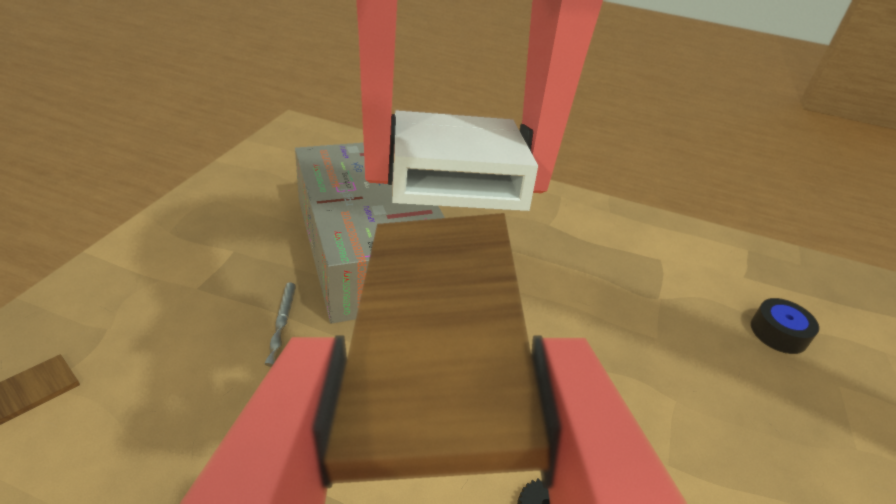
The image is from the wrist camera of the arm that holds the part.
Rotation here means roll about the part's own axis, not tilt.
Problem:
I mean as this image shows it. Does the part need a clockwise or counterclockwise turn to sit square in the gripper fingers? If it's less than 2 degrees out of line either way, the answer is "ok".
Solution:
Clockwise

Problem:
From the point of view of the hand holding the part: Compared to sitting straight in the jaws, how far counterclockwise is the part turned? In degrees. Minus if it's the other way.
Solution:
6
